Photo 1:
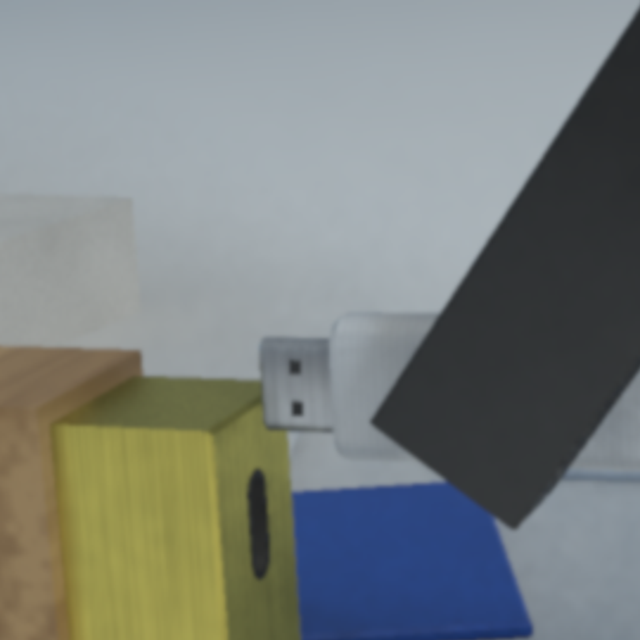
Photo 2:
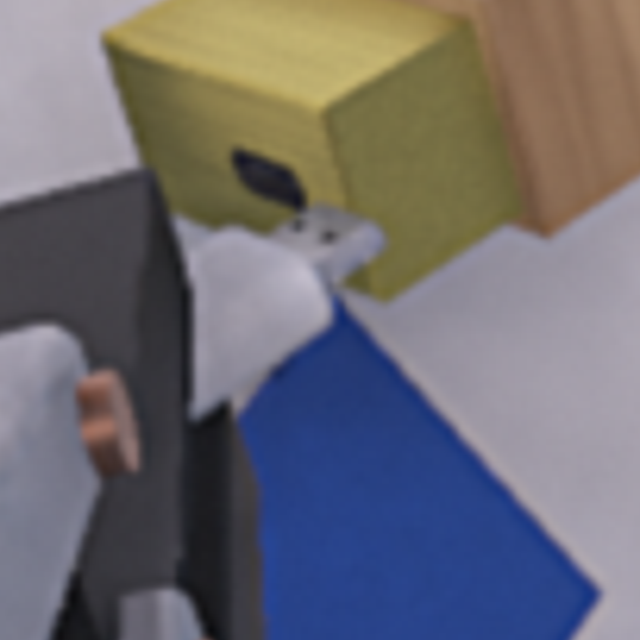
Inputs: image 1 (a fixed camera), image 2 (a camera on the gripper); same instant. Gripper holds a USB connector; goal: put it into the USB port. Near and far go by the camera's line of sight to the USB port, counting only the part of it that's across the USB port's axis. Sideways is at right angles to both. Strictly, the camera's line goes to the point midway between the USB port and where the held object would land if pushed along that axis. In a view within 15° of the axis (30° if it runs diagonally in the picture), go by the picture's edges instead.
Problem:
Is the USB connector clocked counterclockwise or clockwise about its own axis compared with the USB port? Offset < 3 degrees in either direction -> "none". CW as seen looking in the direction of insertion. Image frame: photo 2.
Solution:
none
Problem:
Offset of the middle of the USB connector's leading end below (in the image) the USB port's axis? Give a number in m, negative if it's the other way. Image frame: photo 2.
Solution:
0.0062
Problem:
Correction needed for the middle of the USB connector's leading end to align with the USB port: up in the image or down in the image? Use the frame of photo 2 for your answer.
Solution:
Up
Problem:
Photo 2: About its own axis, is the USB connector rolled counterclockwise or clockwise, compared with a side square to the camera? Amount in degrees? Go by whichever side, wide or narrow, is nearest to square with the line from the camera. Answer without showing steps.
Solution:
Clockwise, 32 degrees
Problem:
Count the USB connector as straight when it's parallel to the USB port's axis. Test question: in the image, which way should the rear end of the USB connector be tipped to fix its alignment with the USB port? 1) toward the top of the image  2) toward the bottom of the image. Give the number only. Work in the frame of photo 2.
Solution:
1
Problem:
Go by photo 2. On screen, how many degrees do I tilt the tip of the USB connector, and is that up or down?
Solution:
2°, down
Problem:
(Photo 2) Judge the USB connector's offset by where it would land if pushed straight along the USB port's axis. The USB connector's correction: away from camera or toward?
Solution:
Away from the camera.
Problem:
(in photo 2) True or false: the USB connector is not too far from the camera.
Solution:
True
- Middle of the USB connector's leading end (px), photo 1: (265, 383)
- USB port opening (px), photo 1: (258, 524)
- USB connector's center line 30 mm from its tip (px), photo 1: (607, 393)
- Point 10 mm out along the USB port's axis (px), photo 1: (364, 530)
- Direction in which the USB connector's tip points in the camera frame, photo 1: [-0.92, -0.06, 0.38]
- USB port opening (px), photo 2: (268, 179)
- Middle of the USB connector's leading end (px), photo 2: (352, 223)
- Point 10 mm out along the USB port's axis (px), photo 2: (168, 239)
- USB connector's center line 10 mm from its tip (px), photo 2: (248, 294)
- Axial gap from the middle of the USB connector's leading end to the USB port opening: 0.0016 m
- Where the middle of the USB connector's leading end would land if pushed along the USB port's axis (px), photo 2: (368, 213)
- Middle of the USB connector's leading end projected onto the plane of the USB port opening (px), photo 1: (248, 382)
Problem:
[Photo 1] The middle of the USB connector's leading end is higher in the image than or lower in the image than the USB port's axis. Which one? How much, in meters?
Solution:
Higher, 0.0123 m
